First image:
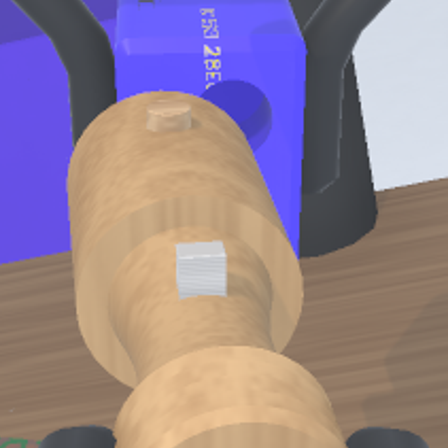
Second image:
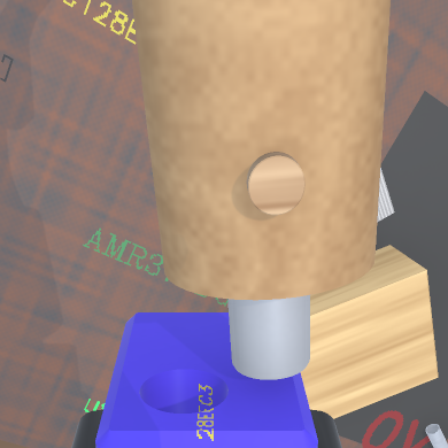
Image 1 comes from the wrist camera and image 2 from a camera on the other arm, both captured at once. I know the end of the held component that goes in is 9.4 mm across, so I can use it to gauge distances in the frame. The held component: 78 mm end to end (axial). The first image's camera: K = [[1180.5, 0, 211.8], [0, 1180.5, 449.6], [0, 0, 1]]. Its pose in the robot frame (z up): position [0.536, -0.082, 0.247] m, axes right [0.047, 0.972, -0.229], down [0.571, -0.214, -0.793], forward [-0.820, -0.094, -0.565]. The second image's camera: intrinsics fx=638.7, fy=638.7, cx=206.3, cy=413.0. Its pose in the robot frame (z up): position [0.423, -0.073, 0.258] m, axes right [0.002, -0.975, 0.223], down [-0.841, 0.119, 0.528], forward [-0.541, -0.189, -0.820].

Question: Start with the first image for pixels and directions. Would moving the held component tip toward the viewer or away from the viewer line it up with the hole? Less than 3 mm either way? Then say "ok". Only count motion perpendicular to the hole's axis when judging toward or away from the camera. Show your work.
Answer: The first image: leading end at [153, 146], hole at [232, 120]
The second image: leading end at [270, 361], hole at [184, 390]
Let g be the gap along the axis, d the offset away from the first image's camera, and s the offset to the right in the first image
s ≈ -10.7 mm
In the first image it looks 1.3 mm out along the axis: 0.34 g + 0.93 d + 0.09 s = 1.3
In the second image it looks 3.2 mm out along the axis: 0.86 g + 0.5 d - 0.02 s = 3.2
Solving: g = 2.6 mm, d = 1.5 mm
So: ok
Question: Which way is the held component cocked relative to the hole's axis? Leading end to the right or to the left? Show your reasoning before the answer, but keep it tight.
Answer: Leading end at [153, 146]
50 mm back along its center line: [199, 336]
If it were straight, that would be at [157, 337]
The difference has a component of 41.3 px to the right
At about 10.37 px/mm, that's 41.3 / 10.37 = 4.0 mm
Its rear end leans asin(4.0 / 50) = 5° that way, so its leading end points to the left
So: left
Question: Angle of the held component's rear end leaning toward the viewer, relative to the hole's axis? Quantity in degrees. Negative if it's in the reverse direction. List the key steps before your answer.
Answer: If it were straight, the held component would be seen about 21° from end-on
It's seen about 22° from end-on
Its rear end leans 22 - 21 = 1° away from the viewer, so its leading end points toward the viewer
So: -1
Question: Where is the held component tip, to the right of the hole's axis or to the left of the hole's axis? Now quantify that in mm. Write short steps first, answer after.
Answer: Leading end at [153, 146], hole at [232, 120]
Gap along the axis ≈ 2.7 mm
Pushed straight in, it lands at [153, 138]
Its miss has a component of 80.8 px to the left
Scale that way ≈ 7.57 px/mm
Offset = 80.8 / 7.57 = 10.7 mm
So: left, 10.7 mm
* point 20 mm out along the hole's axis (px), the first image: [243, 179]
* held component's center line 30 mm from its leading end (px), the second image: [262, 86]
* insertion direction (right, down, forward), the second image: [0.00, 0.85, 0.53]
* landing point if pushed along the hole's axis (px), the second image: [269, 380]
